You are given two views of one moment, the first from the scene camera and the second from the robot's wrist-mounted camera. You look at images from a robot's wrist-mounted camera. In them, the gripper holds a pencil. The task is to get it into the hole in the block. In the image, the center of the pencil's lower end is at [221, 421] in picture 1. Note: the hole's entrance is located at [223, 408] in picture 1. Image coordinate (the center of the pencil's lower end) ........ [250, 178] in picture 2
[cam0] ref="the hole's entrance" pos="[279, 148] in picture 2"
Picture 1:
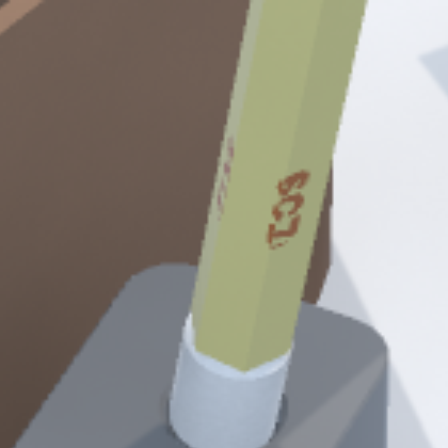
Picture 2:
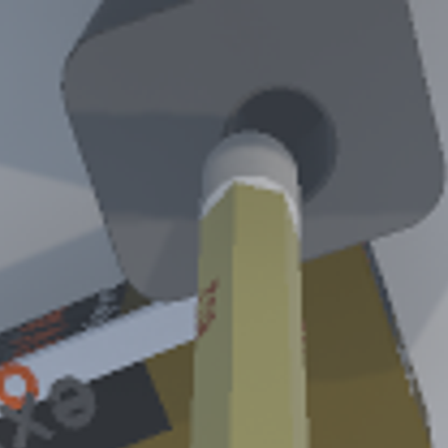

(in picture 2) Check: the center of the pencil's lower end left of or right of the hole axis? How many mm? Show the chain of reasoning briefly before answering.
Leading end at [250, 178], hole at [279, 148]
Gap along the axis ≈ 2.5 mm
Pushed straight in, it lands at [250, 173]
Its miss has a component of 28.3 px left
Scale that way ≈ 8.81 px/mm
Offset = 28.3 / 8.81 = 3.2 mm
Answer: Left, 3.2 mm
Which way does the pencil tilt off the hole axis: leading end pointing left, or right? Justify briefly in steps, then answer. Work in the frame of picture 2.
Leading end at [250, 178]
50 mm back along its center line: [250, 389]
If it were straight, that would be at [233, 305]
The difference has a component of 16.2 px right
At about 10.81 px/mm, that's 16.2 / 10.81 = 1.5 mm
Its tail end leans asin(1.5 / 50) = 2° that way, so its leading end points left
Answer: Left
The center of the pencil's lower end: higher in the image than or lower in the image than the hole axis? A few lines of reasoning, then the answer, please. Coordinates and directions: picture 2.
Leading end at [250, 178], hole at [279, 148]
Gap along the axis ≈ 2.5 mm
Pushed straight in, it lands at [250, 173]
Its miss has a component of 25.4 px down in the image
Scale that way ≈ 9.57 px/mm
Offset = 25.4 / 9.57 = 2.7 mm
Answer: Lower
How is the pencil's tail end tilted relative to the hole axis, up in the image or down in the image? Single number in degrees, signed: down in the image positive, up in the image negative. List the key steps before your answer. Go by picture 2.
Leading end at [250, 178]
50 mm back along its center line: [250, 389]
If it were straight, that would be at [233, 305]
The difference has a component of 85.5 px down in the image
At about 11.08 px/mm, that's 85.5 / 11.08 = 7.7 mm
Its tail end leans asin(7.7 / 50) = 9° that way, so its leading end points up in the image
Answer: 9
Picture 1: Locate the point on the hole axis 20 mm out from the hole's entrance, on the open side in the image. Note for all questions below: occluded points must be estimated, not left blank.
[222, 266]
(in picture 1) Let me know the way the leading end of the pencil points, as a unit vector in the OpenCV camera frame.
[-0.11, 0.54, 0.83]
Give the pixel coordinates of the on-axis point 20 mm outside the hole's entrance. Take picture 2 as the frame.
[275, 190]
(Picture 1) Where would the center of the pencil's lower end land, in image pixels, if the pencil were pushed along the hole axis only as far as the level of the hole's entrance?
[221, 438]
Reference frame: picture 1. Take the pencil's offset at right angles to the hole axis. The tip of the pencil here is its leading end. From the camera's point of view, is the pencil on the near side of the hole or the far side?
The near side.
